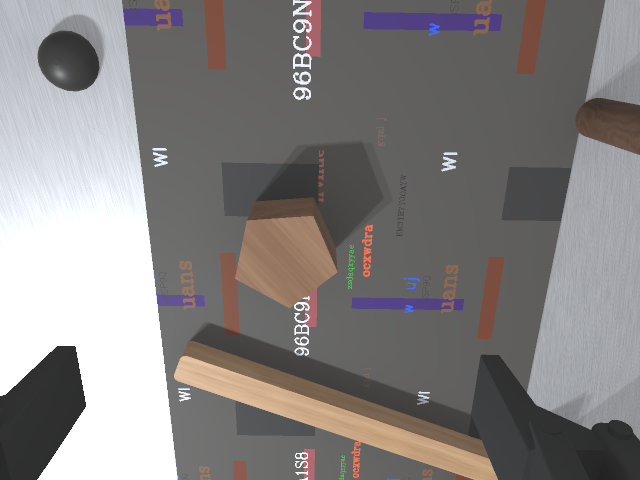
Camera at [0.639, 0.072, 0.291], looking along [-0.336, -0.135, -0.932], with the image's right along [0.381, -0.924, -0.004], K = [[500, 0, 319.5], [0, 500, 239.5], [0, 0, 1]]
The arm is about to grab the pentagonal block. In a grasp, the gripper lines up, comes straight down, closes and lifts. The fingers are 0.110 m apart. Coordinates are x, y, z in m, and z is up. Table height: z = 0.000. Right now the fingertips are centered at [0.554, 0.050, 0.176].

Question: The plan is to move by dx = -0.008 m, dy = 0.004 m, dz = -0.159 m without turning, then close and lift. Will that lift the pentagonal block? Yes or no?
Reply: Yes

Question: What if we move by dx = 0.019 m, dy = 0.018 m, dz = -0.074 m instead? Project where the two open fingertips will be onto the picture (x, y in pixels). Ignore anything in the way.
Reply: [130, 211] and [406, 217]

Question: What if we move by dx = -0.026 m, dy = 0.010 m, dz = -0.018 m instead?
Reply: [57, 393] and [394, 400]
